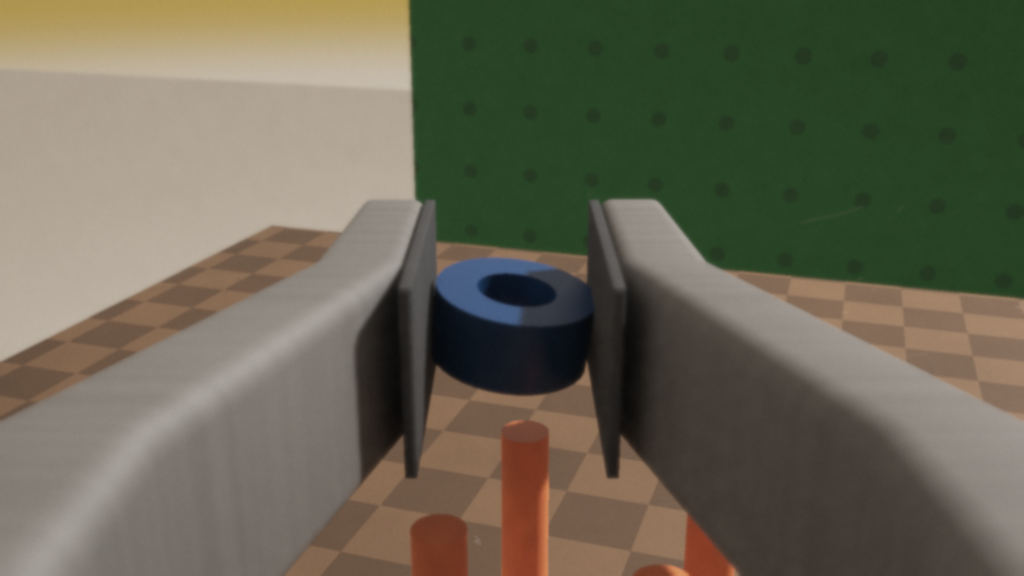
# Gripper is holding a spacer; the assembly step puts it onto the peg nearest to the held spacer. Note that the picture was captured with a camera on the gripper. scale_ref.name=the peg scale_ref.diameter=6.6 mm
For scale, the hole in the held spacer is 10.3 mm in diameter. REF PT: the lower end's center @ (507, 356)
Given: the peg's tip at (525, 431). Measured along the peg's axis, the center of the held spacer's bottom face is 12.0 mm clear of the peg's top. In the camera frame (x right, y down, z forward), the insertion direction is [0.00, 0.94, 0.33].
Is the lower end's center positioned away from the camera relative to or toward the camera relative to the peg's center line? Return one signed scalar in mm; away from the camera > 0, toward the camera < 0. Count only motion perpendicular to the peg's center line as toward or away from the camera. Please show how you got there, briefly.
Lower end at (507, 356), peg at (525, 431)
Gap along the axis ≈ 12.0 mm
Pushed straight on, it lands at (507, 438)
Its miss has a component of 7.1 px toward the camera
Scale that way ≈ 3.42 px/mm
Offset = 7.1 / 3.42 = 2.1 mm
=> -2.1
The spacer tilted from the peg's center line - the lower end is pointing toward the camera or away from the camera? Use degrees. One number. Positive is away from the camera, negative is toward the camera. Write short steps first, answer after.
If it were straight, the spacer would be seen about 67° from end-on
It's seen about 63° from end-on
Its upper end leans 67 - 63 = 4° toward the camera, so its lower end points away from the camera
=> 4
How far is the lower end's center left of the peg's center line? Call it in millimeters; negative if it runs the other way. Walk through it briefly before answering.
Lower end at (507, 356), peg at (525, 431)
Gap along the axis ≈ 12.0 mm
Pushed straight on, it lands at (507, 438)
Its miss has a component of 17.7 px left
Scale that way ≈ 7.33 px/mm
Offset = 17.7 / 7.33 = 2.4 mm
=> 2.4
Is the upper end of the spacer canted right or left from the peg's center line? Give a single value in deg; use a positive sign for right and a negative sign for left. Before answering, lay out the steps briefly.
Lower end at (507, 356)
10 mm back along its center line: (517, 287)
If it were straight, that would be at (507, 285)
The difference has a component of 10.1 px right
At about 7.81 px/mm, that's 10.1 / 7.81 = 1.3 mm
Its upper end leans asin(1.3 / 10) = 7° that way, so its lower end points left
=> 7
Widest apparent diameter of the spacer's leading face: 157 px
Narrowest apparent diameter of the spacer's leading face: 73 px
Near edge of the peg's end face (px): (525, 442)
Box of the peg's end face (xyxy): [501, 420, 549, 442]
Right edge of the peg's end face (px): (549, 431)
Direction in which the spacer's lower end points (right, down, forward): [-0.13, 0.91, 0.40]
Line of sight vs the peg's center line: 63 degrees
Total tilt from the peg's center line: 9 degrees
